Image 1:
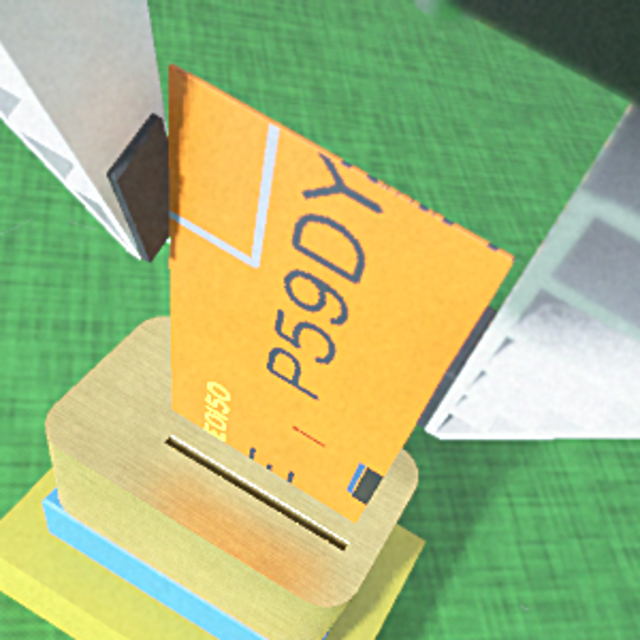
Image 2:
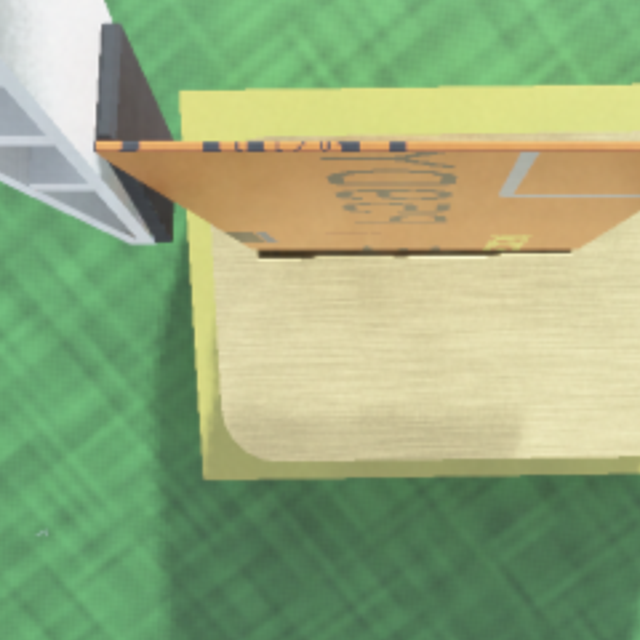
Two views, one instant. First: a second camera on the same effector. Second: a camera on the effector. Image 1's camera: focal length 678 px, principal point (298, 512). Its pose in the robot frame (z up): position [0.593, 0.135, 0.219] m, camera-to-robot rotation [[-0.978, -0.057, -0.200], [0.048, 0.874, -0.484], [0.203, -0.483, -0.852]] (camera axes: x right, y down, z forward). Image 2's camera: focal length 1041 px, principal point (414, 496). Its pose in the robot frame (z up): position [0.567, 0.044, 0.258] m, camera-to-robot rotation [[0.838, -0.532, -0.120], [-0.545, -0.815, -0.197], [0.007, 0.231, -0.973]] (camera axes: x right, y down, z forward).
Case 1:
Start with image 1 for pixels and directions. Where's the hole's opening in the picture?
(255, 492)
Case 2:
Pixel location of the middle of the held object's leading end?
(263, 464)
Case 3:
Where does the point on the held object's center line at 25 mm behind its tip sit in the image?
(276, 409)
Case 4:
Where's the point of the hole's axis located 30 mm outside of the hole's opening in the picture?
(275, 425)
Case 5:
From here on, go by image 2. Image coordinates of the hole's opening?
(414, 248)
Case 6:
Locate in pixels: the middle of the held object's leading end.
(414, 246)
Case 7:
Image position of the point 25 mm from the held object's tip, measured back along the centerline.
(414, 229)
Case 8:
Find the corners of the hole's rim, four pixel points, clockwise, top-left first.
(257, 242), (570, 238), (570, 254), (257, 258)
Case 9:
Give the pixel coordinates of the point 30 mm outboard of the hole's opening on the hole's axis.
(415, 248)
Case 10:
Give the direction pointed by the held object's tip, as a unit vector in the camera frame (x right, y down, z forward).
[0.00, -0.14, 0.99]
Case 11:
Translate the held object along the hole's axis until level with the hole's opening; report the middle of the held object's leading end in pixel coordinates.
(414, 247)
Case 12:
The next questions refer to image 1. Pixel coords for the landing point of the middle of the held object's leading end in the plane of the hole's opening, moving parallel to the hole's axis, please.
(255, 493)
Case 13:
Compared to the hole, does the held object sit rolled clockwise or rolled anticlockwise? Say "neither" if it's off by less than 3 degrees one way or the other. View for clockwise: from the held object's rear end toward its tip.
neither
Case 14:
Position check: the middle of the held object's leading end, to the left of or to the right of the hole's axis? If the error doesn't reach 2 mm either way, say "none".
none
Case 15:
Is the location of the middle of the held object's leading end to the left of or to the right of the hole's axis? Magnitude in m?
Left, 0.0001 m
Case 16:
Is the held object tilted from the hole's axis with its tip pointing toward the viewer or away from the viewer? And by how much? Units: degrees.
Away, 5 degrees
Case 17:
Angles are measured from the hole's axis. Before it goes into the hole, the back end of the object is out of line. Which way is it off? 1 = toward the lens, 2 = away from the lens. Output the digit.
1
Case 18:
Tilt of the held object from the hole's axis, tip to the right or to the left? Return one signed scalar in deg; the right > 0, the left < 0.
1
